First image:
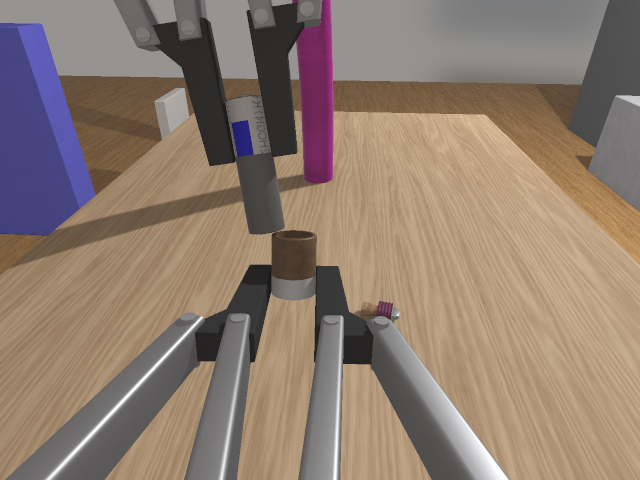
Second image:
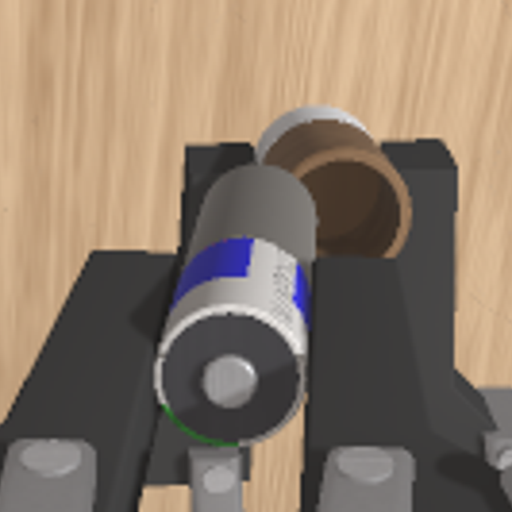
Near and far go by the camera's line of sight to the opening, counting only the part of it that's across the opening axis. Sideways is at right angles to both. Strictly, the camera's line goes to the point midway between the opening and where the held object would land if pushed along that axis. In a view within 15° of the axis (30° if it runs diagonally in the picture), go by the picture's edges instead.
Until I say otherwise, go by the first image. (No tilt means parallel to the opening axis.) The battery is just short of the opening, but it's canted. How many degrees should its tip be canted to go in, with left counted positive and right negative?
+9°
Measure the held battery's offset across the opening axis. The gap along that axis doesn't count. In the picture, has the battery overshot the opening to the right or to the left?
It has overshot to the left.
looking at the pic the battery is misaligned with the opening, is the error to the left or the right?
to the left
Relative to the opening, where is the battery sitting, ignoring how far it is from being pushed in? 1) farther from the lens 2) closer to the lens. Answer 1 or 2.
1
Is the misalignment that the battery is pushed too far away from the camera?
Yes
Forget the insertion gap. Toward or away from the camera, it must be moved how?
Toward the camera
